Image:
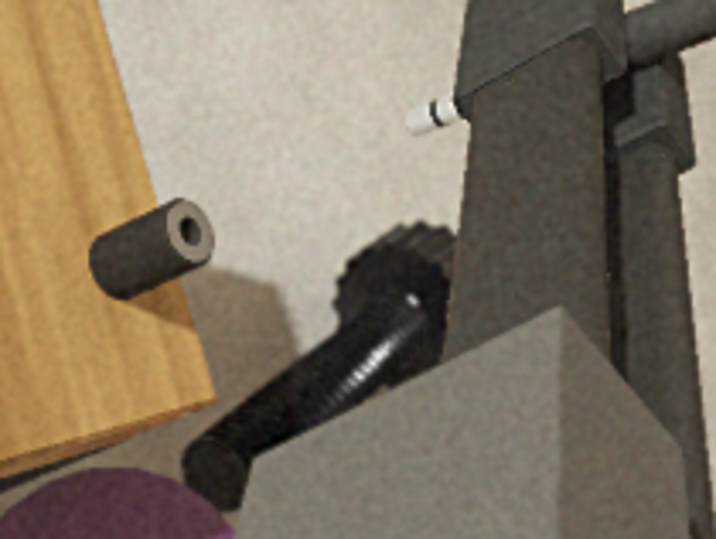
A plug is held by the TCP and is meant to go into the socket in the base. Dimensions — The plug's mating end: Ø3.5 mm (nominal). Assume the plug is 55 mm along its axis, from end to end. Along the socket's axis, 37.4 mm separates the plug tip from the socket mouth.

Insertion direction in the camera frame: [-0.83, 0.40, 0.38]
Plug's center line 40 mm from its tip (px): (695, 15)
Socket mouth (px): (190, 231)
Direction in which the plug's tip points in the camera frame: [-0.85, 0.34, 0.41]

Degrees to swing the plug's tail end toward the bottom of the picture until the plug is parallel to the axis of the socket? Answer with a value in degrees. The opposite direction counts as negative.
-3.8

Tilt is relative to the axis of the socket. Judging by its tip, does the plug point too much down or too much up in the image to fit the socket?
up
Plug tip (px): (410, 124)
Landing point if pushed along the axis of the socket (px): (190, 229)
